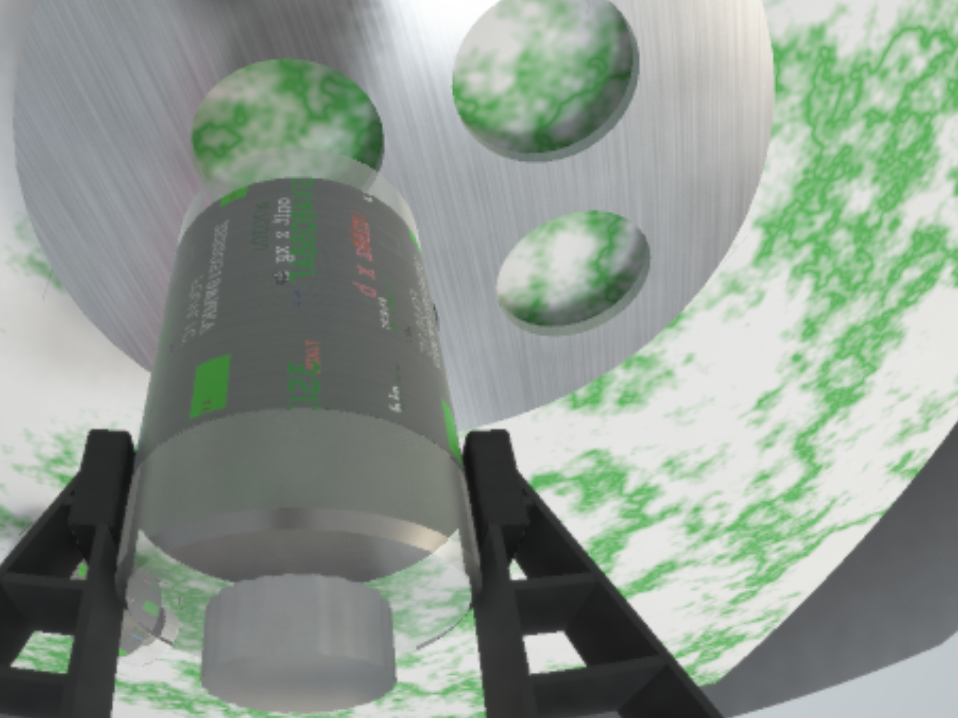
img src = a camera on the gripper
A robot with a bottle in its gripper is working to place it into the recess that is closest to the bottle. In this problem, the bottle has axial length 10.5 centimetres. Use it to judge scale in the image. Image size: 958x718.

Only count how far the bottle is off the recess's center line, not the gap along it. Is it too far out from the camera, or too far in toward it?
Too far in toward the camera, 2.0 mm.
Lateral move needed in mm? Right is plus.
-3.4 mm
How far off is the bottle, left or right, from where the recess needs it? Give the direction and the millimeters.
3.4 mm right
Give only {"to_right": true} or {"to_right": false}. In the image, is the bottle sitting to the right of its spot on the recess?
{"to_right": true}
